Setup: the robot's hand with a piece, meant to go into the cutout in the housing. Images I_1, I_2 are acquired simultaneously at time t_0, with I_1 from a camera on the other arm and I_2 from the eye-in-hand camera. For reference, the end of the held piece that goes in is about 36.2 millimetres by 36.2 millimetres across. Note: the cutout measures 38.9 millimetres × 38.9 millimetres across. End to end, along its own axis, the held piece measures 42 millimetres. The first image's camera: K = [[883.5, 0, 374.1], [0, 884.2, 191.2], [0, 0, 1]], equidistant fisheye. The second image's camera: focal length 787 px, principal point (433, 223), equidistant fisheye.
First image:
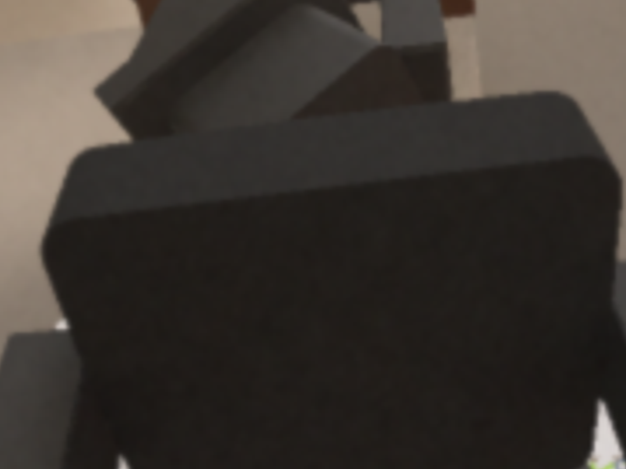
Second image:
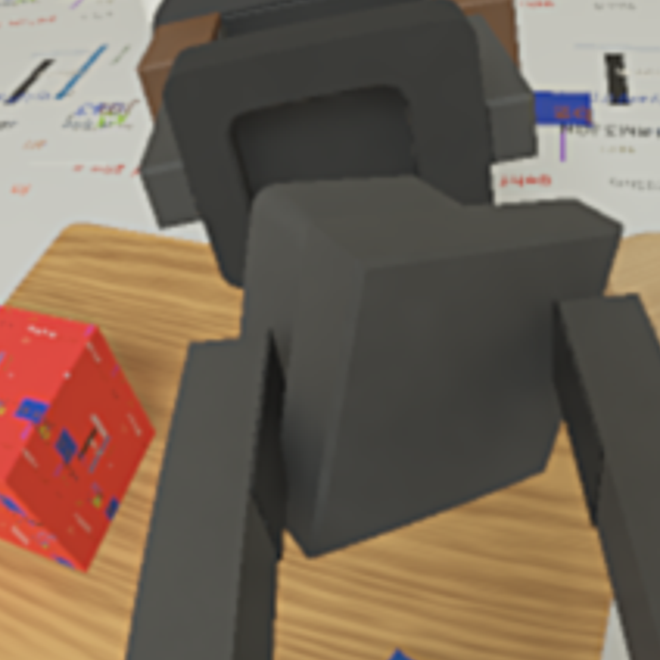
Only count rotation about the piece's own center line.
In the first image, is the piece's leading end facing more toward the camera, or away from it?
toward

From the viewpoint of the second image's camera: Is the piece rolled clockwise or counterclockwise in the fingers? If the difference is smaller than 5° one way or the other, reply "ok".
clockwise
